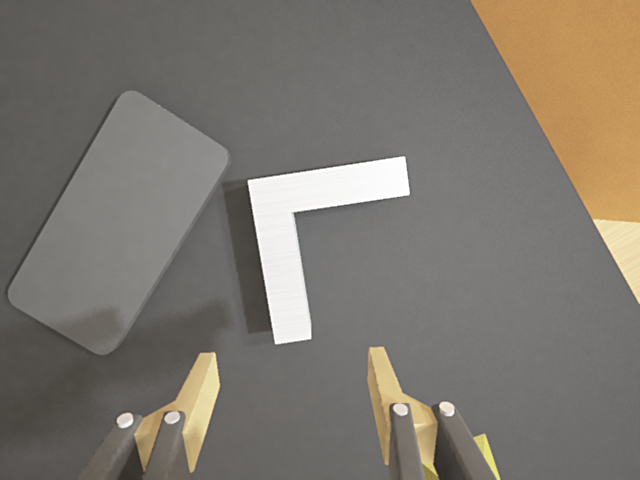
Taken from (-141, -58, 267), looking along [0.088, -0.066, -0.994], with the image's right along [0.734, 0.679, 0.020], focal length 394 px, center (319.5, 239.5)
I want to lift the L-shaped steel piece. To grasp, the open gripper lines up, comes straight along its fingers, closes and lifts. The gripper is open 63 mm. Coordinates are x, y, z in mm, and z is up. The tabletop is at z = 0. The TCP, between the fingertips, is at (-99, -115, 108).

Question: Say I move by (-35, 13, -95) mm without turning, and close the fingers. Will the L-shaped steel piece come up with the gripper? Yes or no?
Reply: Yes
